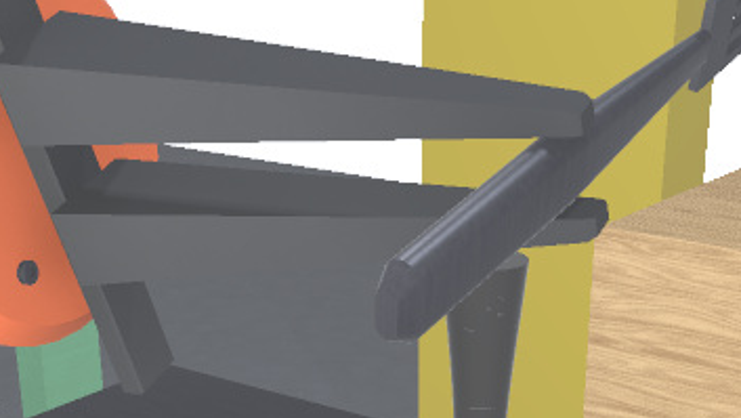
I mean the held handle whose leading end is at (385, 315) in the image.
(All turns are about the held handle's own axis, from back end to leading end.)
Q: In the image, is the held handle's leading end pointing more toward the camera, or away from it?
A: toward
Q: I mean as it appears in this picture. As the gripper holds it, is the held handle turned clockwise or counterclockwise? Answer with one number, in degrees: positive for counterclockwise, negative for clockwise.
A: -17
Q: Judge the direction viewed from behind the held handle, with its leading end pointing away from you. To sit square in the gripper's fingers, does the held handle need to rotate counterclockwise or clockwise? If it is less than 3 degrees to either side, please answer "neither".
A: clockwise
